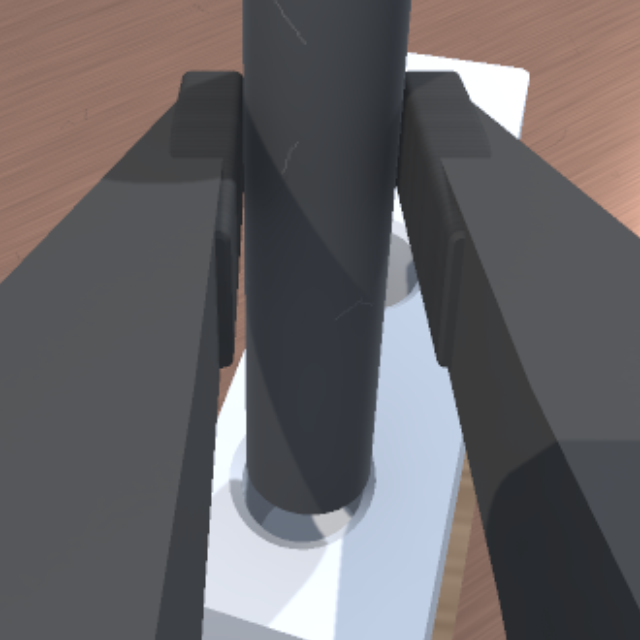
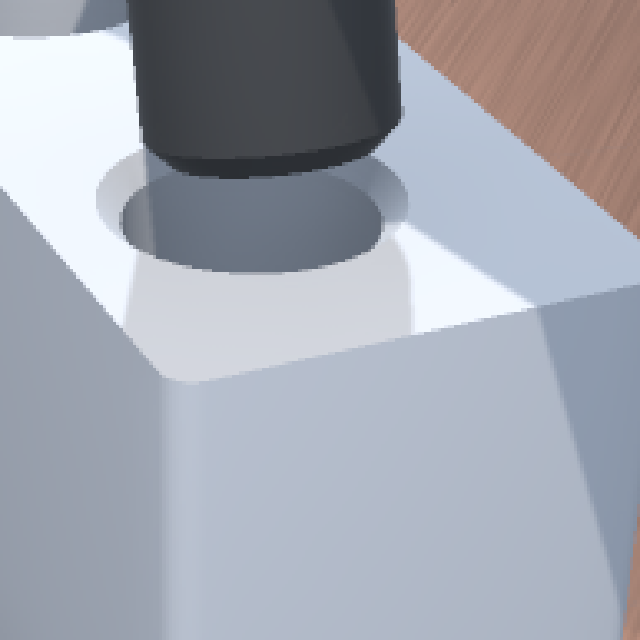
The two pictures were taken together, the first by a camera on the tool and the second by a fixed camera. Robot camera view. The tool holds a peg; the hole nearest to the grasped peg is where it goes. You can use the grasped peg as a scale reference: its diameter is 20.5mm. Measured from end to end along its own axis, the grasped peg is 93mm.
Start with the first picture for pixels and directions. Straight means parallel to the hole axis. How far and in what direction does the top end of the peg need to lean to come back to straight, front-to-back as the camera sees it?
13.8° toward the camera
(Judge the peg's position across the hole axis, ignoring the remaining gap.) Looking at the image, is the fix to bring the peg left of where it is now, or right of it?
The fix is to bring it left.
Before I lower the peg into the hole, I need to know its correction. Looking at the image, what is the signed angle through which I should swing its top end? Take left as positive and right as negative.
5.8°
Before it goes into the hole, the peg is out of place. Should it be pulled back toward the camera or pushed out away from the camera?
Pushed out
